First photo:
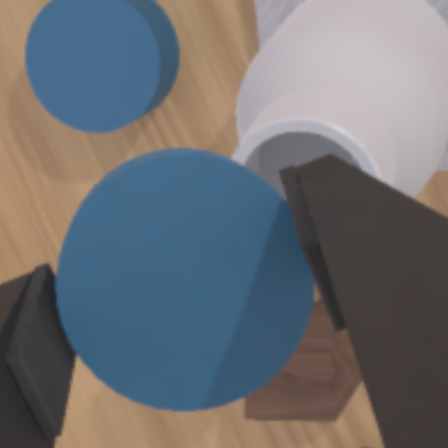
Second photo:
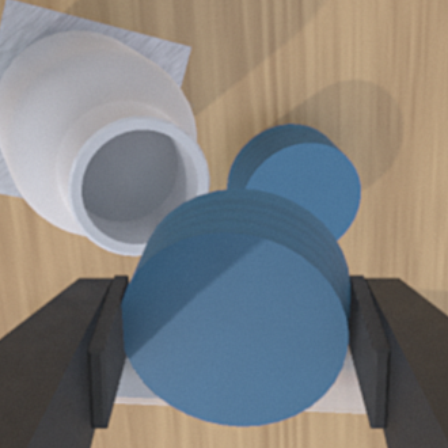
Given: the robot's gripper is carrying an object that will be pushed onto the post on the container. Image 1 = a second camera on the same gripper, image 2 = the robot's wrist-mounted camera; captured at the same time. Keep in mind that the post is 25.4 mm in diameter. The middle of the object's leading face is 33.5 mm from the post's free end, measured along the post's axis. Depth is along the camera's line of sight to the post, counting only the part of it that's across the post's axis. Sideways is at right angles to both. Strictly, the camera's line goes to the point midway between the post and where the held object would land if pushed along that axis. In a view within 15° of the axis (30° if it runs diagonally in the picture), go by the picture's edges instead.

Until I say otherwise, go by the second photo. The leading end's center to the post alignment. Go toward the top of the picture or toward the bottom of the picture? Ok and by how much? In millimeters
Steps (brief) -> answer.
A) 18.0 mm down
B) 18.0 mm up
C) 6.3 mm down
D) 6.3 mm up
Leading end at (244, 283), post at (140, 187)
Gap along the axis ≈ 33.5 mm
Pushed straight on, it lands at (185, 218)
Its miss has a component of 34.3 px toward the bottom of the picture
Scale that way ≈ 5.42 px/mm
Offset = 34.3 / 5.42 = 6.3 mm
Answer: D
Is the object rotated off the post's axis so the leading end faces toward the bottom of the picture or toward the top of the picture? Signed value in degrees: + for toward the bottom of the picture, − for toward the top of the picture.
-9
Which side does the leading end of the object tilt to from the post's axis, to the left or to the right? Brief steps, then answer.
Leading end at (244, 283)
10 mm back along its center line: (236, 319)
If it were straight, that would be at (267, 308)
The difference has a component of 29.0 px to the left
At about 6.85 px/mm, that's 29.0 / 6.85 = 4.2 mm
Its back end leans asin(4.2 / 10) = 25° that way, so its leading end points to the right
Answer: Right
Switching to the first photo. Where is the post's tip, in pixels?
(302, 193)
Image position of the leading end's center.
(180, 265)
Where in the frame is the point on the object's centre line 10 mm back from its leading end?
(184, 278)
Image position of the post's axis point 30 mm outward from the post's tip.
(258, 280)
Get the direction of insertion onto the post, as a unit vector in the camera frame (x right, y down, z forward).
[0.30, -0.37, 0.88]
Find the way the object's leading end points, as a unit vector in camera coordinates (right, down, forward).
[-0.04, -0.08, 1.00]
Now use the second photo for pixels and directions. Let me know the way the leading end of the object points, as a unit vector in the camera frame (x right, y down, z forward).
[0.12, -0.46, 0.88]
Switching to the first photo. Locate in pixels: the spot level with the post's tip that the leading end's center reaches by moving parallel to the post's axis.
(243, 170)
